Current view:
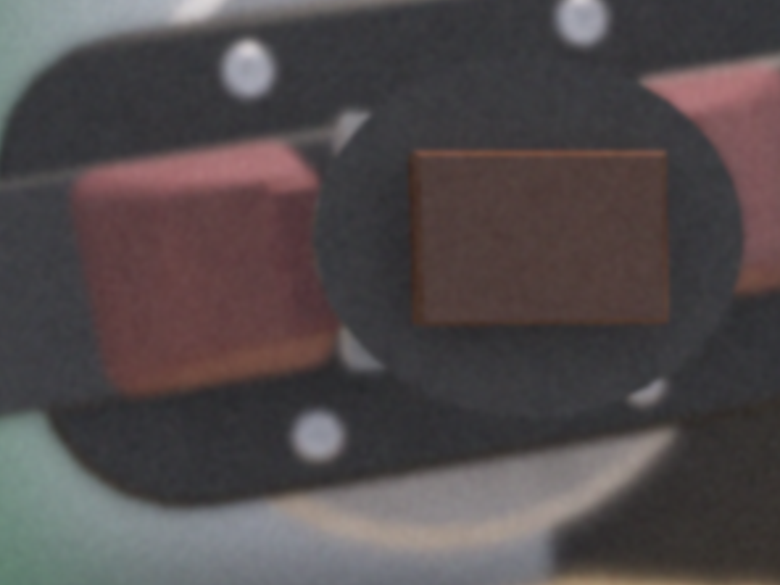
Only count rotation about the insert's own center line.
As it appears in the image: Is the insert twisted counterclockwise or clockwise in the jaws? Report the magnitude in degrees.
8.8° clockwise
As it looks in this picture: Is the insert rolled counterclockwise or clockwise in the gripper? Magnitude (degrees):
8.8° clockwise
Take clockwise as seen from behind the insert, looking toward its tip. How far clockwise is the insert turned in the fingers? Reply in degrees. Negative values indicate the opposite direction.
-8.8
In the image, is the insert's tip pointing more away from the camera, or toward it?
Toward
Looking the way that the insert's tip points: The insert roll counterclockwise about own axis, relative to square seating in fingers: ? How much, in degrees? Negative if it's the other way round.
+8.8
